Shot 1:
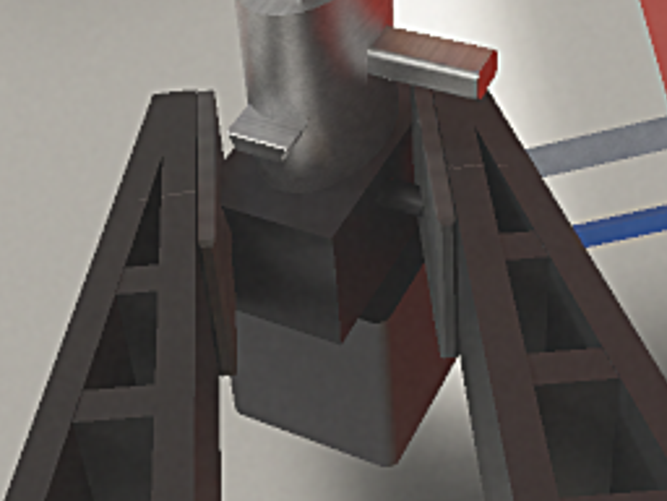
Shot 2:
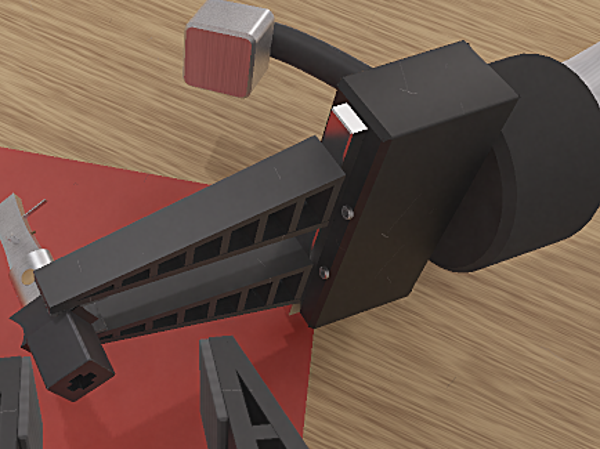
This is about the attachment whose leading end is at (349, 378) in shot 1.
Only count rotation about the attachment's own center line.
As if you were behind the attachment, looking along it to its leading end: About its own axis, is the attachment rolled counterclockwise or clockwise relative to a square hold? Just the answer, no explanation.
Clockwise

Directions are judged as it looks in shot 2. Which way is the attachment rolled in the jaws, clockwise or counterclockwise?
Counterclockwise

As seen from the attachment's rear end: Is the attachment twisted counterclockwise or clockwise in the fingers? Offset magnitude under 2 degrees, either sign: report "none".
Clockwise
